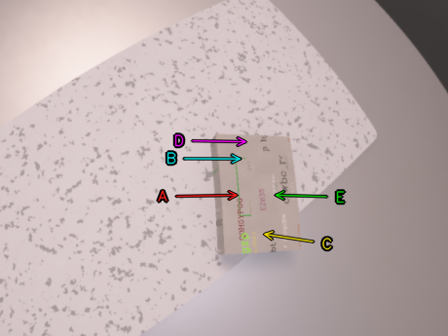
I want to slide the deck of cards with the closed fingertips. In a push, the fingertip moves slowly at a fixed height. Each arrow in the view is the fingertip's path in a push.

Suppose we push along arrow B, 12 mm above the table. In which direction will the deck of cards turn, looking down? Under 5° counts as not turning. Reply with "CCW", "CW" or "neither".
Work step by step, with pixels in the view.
The push goes from [184, 158] to [239, 158].
In the view, it goes mostly right.
The center of mass is at [256, 193].
The push's line passes above the center of mass.
Pushing right, above the center of mass, turns it clockwise.
Answer: CW
